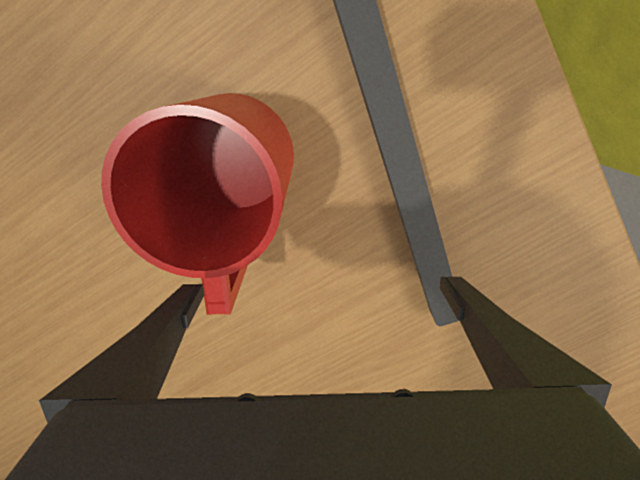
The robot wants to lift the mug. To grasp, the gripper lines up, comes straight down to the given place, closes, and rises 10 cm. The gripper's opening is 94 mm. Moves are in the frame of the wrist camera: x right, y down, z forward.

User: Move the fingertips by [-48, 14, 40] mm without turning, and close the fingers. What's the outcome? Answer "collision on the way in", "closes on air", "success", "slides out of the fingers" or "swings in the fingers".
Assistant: success

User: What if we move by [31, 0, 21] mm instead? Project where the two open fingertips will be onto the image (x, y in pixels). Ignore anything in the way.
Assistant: [286, 283] and [494, 277]

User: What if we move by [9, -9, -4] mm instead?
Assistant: [224, 266] and [466, 260]

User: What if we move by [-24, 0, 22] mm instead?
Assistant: [164, 283] and [372, 277]

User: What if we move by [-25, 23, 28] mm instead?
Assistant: [169, 329] and [369, 323]

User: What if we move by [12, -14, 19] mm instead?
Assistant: [243, 253] and [454, 247]

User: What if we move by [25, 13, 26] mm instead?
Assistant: [273, 309] and [476, 304]

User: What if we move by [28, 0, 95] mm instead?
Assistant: [291, 270] and [439, 266]
